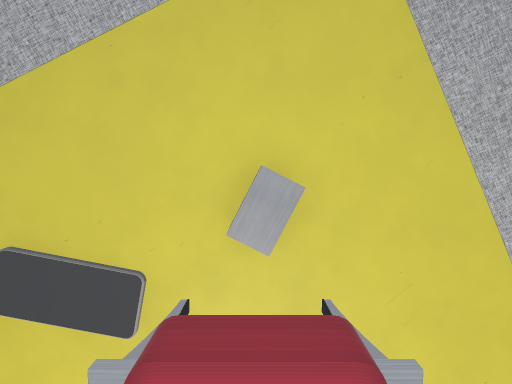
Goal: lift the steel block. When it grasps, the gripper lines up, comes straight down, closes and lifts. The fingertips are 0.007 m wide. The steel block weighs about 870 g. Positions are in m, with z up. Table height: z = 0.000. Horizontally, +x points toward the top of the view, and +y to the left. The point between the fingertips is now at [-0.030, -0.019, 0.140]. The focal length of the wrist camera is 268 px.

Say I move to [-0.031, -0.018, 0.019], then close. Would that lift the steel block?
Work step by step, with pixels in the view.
Open fingertips: [219, 242] and [290, 242]
Their height above the table: 0.019 m
Way in: clear.
The fingers overlap it by 0.017 m from their tips.
They meet a corner or a slope.
That's too steep for friction to hold.
Answer: No.
